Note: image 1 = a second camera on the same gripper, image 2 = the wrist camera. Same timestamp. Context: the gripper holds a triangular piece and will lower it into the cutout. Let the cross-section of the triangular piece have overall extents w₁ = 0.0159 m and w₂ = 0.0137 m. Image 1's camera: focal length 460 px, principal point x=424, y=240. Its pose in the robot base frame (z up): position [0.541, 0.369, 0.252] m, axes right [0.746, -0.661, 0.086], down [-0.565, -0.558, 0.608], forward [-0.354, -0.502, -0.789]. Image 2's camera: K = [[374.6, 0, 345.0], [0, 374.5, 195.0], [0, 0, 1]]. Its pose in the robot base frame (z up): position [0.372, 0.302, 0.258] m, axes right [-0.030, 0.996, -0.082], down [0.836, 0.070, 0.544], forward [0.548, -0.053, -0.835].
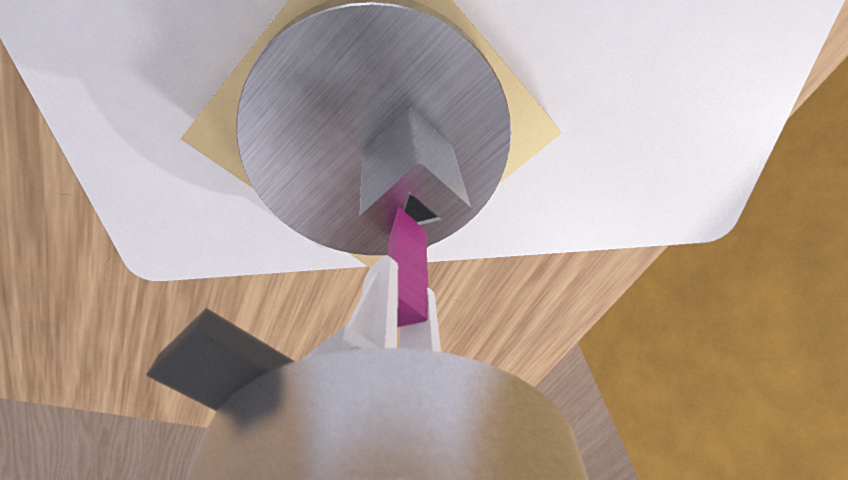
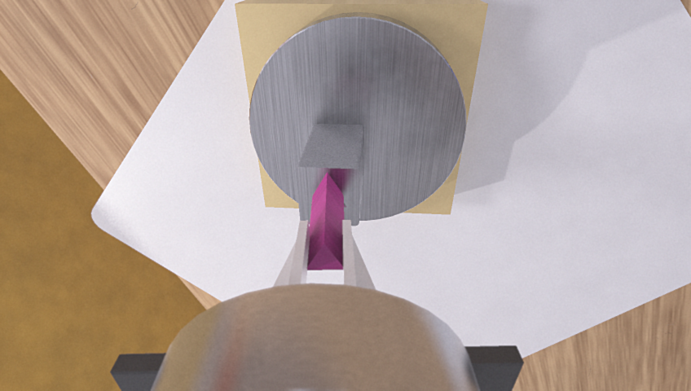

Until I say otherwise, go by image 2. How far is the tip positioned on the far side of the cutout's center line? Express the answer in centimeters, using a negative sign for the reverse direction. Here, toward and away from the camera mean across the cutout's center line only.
-0.65

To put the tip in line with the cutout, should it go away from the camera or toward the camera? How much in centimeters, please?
0.65 cm away

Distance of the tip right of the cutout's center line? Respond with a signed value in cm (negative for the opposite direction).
-0.15

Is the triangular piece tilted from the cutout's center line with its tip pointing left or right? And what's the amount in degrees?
6° left

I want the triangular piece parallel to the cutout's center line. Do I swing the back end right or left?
left

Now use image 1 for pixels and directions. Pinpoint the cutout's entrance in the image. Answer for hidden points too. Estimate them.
x=415, y=214

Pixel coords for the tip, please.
x=404, y=225

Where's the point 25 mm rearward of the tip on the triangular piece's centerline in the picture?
x=403, y=261

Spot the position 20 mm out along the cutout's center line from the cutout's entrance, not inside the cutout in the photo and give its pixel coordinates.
x=419, y=244

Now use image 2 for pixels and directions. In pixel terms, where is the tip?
x=327, y=187

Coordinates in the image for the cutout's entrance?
x=328, y=197

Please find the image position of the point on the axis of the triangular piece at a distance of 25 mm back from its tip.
x=326, y=217

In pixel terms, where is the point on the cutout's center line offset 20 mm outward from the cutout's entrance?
x=323, y=221

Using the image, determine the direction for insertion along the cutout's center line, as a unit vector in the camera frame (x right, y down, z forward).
[0.08, -0.54, 0.84]

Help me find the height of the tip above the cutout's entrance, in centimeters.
0.10

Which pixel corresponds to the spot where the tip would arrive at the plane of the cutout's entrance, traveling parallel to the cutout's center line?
x=327, y=186

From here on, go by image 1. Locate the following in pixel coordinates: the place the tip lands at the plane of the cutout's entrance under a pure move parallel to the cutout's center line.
x=404, y=224

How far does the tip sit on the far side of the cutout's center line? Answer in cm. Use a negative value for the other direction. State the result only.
0.43

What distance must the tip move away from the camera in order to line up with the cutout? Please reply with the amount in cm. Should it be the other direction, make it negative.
-0.43
